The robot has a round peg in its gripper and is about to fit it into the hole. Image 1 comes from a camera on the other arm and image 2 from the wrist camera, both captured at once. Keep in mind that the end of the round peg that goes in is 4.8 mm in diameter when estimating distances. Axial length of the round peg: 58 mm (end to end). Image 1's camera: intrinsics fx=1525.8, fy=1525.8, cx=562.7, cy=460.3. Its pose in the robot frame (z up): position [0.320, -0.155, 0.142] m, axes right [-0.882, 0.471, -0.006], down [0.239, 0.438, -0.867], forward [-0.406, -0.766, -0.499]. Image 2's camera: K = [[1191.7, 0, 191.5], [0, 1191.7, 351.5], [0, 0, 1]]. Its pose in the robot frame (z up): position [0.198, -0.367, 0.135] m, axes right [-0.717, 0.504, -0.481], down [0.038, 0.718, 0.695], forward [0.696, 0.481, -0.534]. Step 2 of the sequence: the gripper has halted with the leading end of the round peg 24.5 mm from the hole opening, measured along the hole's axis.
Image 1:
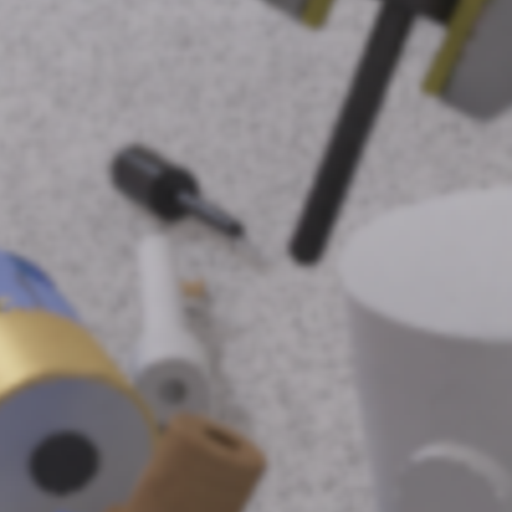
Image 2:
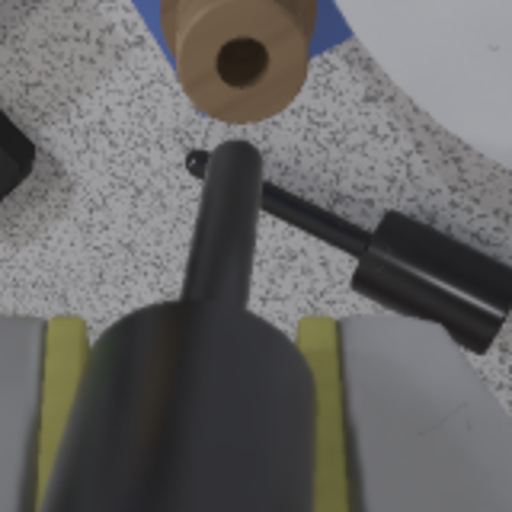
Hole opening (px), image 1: (221, 438)
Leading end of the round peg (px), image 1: (300, 265)
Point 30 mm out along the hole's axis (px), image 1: (328, 232)
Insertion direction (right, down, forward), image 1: [-0.49, 0.85, 0.19]
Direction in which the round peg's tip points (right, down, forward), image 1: [-0.39, 0.89, 0.22]
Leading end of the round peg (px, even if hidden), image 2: (237, 155)
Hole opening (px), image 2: (242, 63)
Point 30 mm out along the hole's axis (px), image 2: (255, 194)
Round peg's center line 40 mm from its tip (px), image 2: (187, 460)
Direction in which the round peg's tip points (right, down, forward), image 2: [0.10, -0.57, 0.81]
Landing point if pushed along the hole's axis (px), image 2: (230, 54)
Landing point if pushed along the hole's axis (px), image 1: (213, 432)
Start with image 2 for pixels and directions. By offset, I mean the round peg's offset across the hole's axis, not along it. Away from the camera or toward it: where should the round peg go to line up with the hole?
Away from it
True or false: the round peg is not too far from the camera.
True
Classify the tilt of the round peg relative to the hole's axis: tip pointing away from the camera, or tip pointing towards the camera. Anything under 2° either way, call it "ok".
ok
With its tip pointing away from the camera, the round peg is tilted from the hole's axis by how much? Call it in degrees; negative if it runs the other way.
-1
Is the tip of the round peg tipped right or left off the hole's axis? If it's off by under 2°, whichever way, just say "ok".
Right
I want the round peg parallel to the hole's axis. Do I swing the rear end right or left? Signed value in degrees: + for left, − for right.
-6
